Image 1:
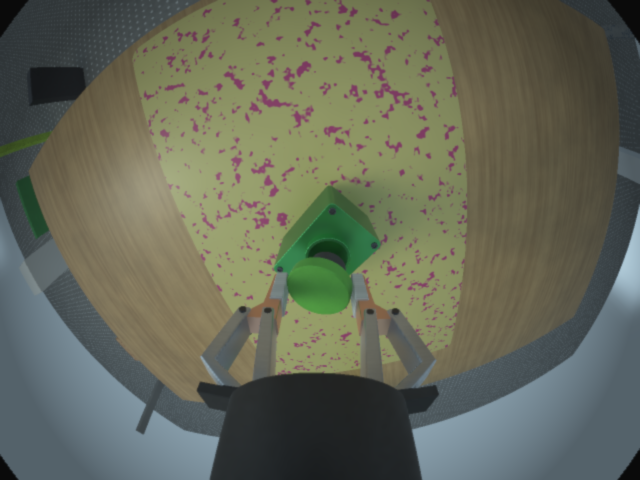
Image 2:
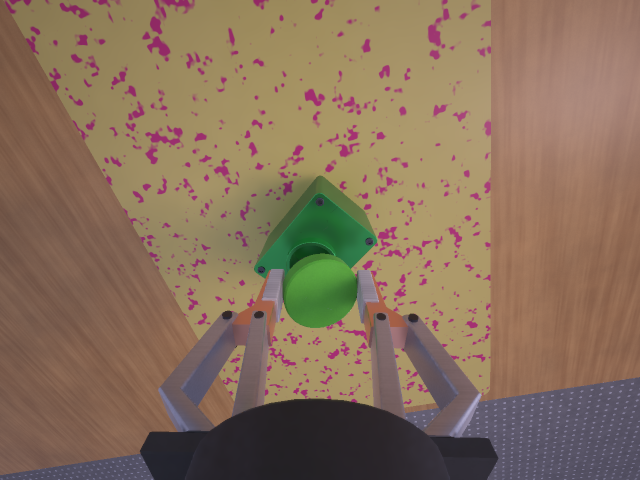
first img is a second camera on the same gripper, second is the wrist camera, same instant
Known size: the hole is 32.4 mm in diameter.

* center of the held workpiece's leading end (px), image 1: (328,266)
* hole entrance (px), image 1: (327,258)
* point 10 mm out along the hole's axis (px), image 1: (328,265)
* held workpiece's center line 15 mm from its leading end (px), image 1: (322,279)
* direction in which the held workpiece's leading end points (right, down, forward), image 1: [0.28, -0.54, 0.79]
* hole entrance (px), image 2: (311,265)
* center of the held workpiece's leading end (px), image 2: (311,274)
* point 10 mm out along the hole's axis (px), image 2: (311,272)
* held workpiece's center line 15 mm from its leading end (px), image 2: (316,284)
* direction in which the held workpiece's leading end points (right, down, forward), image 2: [-0.26, -0.31, 0.92]
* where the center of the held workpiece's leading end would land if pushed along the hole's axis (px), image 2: (311,265)
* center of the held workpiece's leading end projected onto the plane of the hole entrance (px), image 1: (327,258)
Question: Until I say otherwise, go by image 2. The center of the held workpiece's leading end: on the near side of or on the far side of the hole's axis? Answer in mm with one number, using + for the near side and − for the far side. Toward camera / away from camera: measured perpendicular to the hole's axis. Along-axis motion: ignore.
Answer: 0
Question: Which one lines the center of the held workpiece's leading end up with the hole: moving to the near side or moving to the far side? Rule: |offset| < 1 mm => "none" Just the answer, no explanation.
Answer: none
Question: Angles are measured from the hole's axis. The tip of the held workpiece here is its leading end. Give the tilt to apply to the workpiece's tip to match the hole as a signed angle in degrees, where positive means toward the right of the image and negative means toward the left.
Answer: +15.2°
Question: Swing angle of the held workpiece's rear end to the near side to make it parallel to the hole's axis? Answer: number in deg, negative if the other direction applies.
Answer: -6.7
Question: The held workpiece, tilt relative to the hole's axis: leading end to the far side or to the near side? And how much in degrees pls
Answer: 6.7° to the far side
